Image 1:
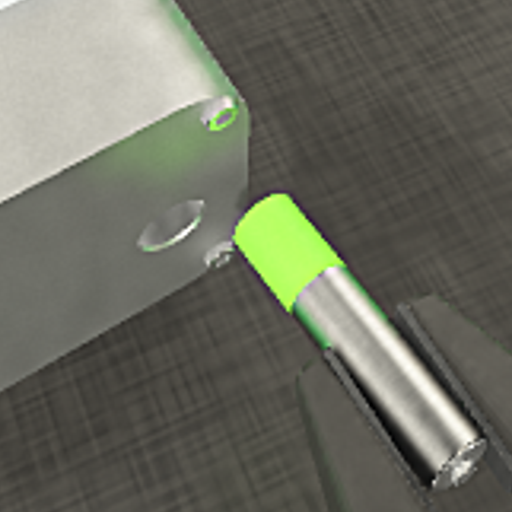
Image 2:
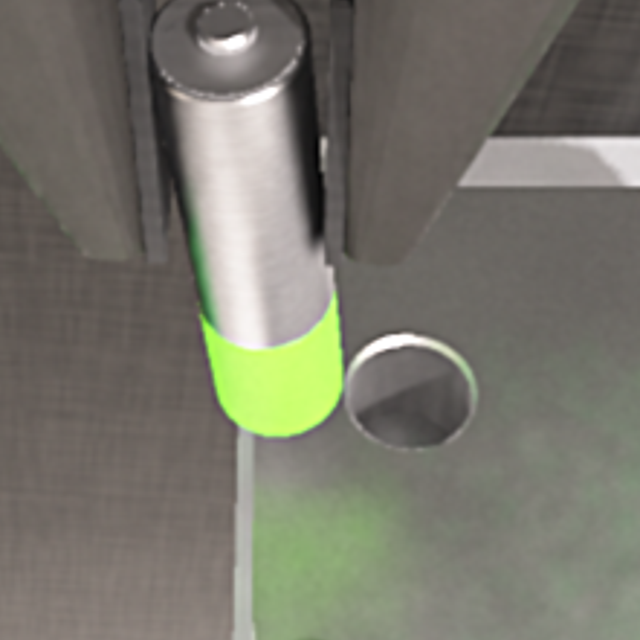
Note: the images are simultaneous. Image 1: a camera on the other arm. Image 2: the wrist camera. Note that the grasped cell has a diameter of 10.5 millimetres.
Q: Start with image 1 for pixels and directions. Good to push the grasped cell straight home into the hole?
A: No. Tilt the grasped cell's tail end 4.9 deg left and 2.9 deg farther from the camera, pivoting on its leading end. Move the grasped cell 12 mm left and 1 mm farther from the camera. Then push it straight in.
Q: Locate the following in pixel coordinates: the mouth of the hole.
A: (172, 225)
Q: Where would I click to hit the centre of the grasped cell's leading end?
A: (260, 217)
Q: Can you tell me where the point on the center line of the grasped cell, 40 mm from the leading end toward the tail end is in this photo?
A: (439, 441)
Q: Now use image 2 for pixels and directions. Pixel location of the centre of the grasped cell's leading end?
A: (279, 381)
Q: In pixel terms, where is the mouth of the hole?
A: (410, 392)
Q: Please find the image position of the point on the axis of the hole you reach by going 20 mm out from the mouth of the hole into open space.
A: (424, 255)
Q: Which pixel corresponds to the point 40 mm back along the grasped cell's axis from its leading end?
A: (233, 77)
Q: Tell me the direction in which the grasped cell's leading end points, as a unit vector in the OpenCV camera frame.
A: [0.03, 0.57, 0.82]
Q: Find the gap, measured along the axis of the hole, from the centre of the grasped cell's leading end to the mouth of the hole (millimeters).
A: 7 mm
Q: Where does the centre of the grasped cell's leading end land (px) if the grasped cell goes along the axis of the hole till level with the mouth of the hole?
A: (280, 427)
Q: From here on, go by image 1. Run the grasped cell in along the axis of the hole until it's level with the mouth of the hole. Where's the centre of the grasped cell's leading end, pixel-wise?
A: (235, 179)
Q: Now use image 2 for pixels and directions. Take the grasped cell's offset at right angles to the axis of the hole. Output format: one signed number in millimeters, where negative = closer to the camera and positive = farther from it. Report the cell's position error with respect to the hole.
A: -4
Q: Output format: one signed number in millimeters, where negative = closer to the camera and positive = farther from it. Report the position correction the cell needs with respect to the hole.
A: 4
